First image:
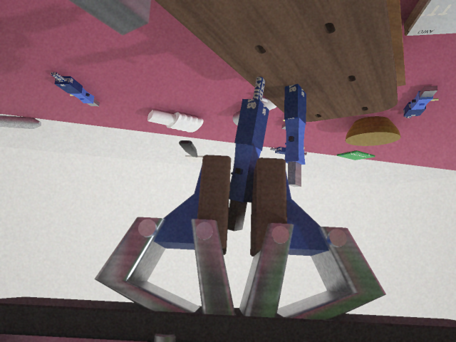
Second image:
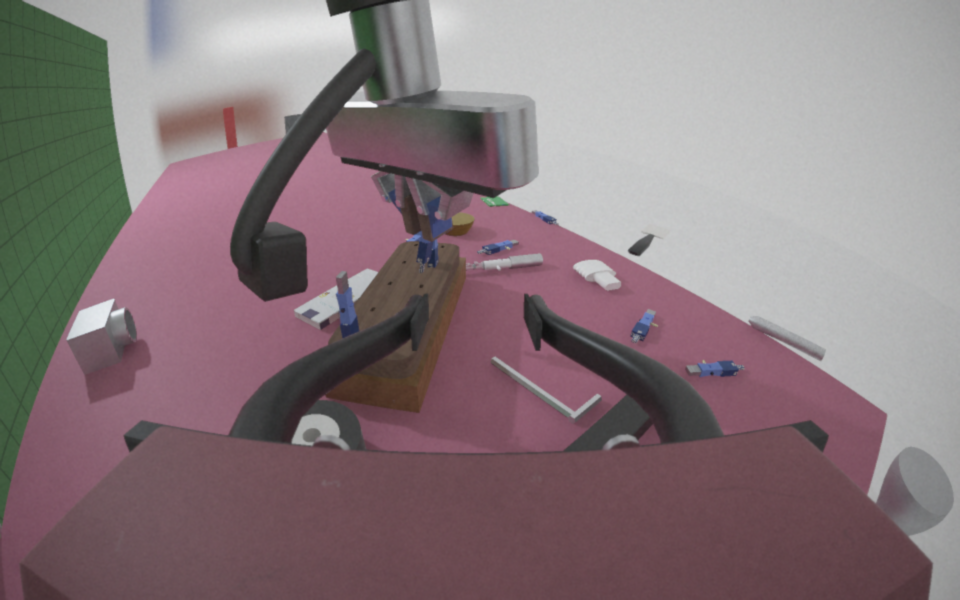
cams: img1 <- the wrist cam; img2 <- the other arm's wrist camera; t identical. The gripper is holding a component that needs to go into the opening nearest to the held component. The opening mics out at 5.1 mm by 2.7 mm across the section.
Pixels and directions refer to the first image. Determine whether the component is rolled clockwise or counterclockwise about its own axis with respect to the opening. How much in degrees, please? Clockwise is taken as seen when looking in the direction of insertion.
Unclear from this view: somewhere between 13 deg clockwise and 17 deg counterclockwise. I'd look again from closer, or from another side.
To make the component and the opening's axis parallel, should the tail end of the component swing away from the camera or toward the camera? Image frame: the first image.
toward
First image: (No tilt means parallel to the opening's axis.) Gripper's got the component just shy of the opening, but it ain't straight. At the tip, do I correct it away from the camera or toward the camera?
Away
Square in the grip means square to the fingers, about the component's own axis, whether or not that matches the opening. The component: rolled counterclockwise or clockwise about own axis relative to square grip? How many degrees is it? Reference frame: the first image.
Unclear from this view: somewhere between 15 deg counterclockwise and 45 deg counterclockwise. I'd look again from closer, or from another side.
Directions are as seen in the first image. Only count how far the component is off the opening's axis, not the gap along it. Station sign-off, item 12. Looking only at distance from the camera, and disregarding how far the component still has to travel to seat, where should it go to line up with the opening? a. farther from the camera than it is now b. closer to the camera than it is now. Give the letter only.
b
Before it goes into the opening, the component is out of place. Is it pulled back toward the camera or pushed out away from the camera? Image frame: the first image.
Pushed out
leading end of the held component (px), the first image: (261, 79)
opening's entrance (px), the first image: (260, 49)
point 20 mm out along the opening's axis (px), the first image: (258, 105)
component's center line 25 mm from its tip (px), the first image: (247, 152)
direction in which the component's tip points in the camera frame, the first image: [0.18, -0.98, 0.06]
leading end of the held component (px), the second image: (421, 271)
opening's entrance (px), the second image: (421, 286)
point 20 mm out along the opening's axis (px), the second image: (420, 259)
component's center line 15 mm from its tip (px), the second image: (424, 251)
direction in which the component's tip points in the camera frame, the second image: [-0.20, 0.83, 0.51]
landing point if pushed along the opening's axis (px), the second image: (422, 285)
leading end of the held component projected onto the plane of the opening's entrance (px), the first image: (261, 51)
